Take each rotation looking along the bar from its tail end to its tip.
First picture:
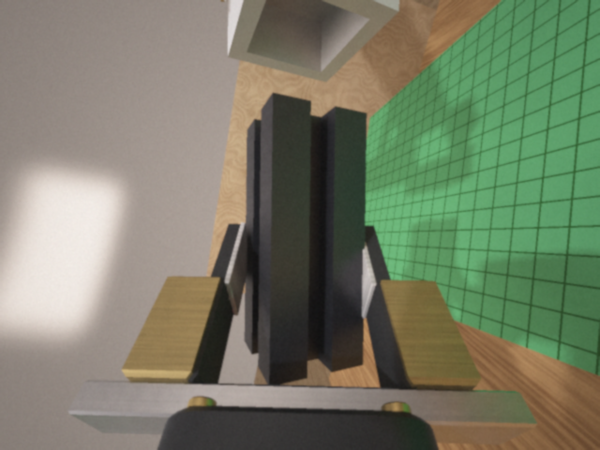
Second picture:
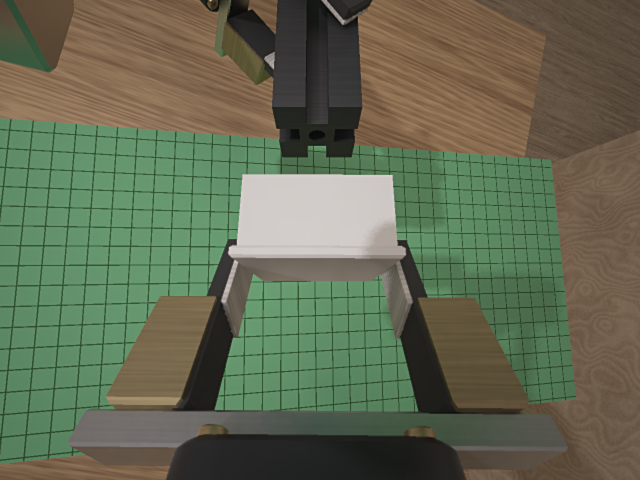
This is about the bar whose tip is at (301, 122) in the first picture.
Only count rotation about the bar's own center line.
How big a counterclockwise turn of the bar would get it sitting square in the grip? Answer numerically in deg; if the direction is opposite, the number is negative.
24
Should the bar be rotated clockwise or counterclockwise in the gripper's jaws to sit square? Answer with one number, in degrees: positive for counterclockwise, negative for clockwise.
24
